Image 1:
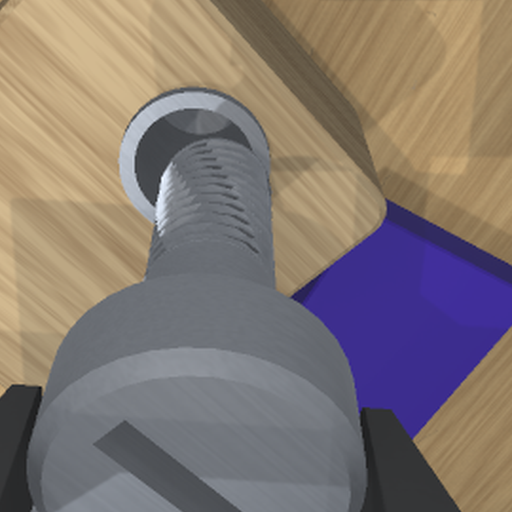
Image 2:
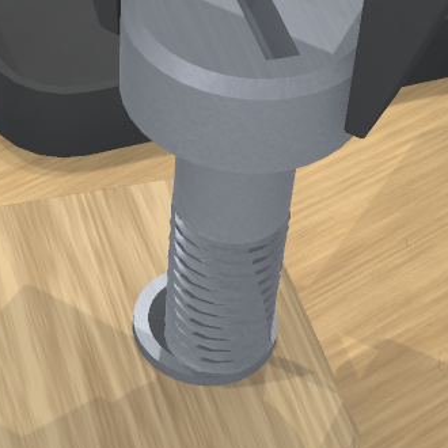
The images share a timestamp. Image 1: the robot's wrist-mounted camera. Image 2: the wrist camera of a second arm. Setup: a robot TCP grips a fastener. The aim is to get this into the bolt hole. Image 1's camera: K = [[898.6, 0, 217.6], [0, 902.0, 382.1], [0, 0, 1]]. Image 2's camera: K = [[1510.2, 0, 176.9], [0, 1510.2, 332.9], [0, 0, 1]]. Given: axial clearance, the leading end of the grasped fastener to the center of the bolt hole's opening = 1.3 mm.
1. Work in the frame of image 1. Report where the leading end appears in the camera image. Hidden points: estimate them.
(216, 188)
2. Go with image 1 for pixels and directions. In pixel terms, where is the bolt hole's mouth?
(194, 167)
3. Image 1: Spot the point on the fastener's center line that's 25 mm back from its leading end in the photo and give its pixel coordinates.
(211, 258)
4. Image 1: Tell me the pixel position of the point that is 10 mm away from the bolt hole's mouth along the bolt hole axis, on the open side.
(192, 191)
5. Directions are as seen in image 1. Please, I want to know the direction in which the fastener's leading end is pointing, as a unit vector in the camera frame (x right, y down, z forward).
[0.03, -0.61, 0.79]
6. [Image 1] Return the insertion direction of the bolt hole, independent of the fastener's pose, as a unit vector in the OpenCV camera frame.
[0.01, -0.60, 0.80]
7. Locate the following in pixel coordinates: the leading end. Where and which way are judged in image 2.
(217, 335)
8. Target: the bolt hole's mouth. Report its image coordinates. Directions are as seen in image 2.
(205, 319)
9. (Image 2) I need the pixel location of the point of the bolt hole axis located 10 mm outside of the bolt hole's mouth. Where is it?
(210, 284)
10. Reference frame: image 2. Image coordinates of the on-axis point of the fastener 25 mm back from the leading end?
(226, 244)
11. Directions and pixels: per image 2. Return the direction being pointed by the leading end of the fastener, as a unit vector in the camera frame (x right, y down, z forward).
[-0.05, 0.62, 0.78]
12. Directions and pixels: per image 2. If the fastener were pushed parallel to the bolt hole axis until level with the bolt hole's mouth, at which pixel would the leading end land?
(216, 339)
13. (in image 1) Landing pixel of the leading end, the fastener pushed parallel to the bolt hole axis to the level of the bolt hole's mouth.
(216, 185)
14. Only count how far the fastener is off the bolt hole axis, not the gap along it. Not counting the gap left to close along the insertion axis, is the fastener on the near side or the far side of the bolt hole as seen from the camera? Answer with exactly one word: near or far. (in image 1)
far
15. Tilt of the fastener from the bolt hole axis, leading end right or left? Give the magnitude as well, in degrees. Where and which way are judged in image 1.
1° right
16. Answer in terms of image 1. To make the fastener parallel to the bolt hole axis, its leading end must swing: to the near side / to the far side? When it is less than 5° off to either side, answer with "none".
none
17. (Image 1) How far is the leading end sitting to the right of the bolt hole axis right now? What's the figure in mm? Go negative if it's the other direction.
+4.0
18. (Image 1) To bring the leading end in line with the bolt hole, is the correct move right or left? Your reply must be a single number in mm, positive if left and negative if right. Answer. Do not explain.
+4.0
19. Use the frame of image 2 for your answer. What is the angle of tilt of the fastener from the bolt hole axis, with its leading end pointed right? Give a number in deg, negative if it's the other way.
+1
